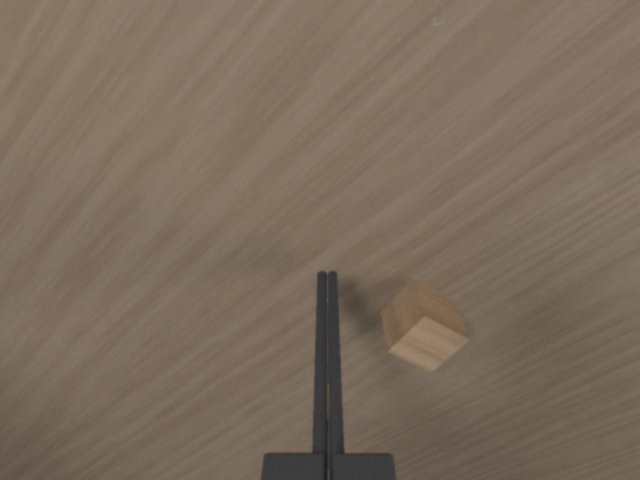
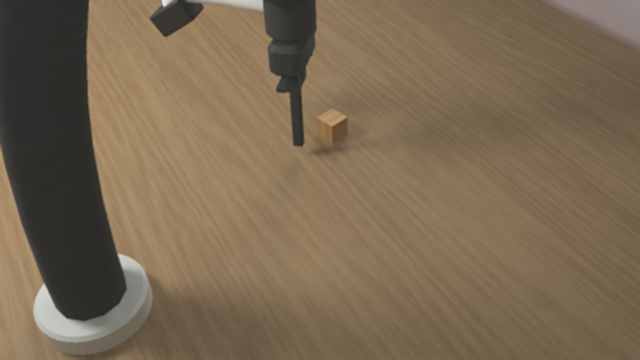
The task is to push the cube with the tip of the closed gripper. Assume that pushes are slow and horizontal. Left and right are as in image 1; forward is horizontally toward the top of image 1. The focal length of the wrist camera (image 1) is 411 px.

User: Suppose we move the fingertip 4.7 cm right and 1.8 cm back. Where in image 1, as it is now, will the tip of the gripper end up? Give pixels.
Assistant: (440, 316)

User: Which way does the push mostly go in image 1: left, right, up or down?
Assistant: right

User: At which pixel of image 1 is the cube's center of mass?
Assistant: (422, 325)

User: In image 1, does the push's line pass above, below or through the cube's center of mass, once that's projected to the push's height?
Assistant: Above it

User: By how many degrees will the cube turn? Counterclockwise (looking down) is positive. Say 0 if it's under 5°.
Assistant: -44

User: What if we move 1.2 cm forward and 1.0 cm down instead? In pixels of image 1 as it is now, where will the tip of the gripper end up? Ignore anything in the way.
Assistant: (327, 241)

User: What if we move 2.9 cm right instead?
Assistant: (400, 282)
